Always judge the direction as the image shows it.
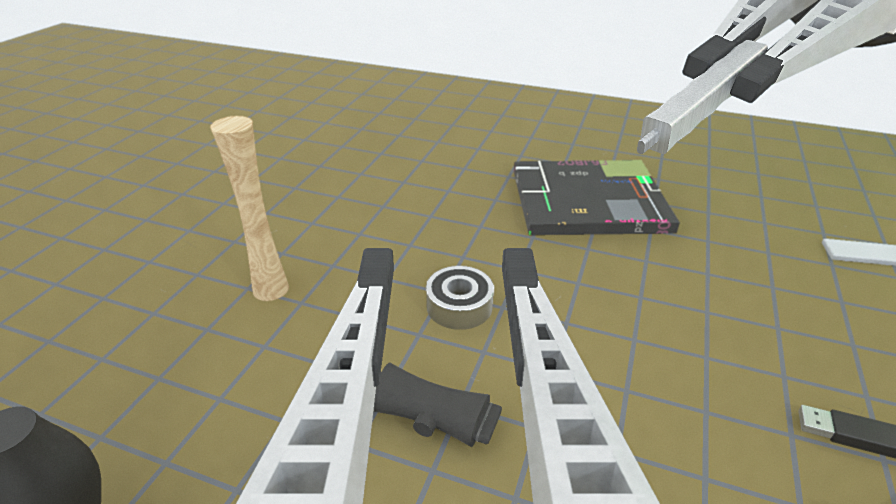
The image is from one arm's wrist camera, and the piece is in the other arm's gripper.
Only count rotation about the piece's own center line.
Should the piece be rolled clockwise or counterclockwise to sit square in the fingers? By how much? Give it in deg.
clockwise, 8°
